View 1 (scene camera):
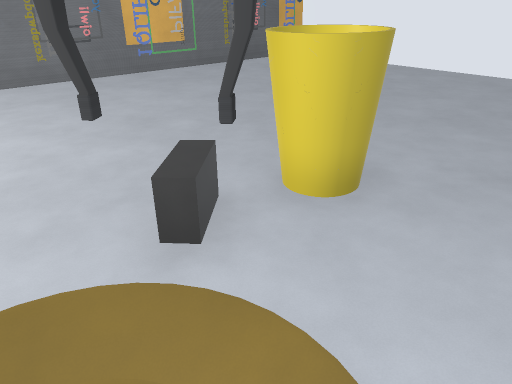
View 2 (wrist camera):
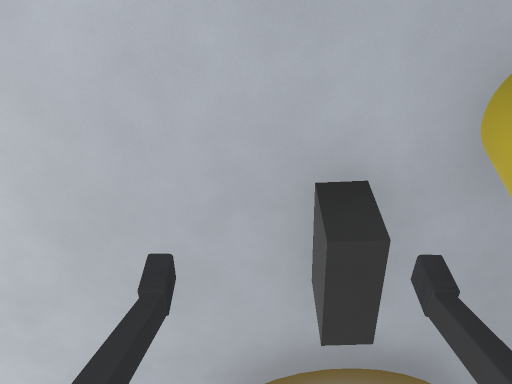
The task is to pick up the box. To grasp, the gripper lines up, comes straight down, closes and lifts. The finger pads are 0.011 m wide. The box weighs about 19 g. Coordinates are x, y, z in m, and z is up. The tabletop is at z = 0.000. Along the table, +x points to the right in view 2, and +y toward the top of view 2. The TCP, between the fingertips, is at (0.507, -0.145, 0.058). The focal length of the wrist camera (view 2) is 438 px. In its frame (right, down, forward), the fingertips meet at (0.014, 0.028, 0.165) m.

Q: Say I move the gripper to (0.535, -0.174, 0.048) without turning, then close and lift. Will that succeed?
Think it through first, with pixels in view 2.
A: Open fingertips: (251, 297) and (459, 298)
Their height above the table: 0.048 m
Way in: clear.
Between the pads: nothing. They close 0.005 m short of it.
Answer: No
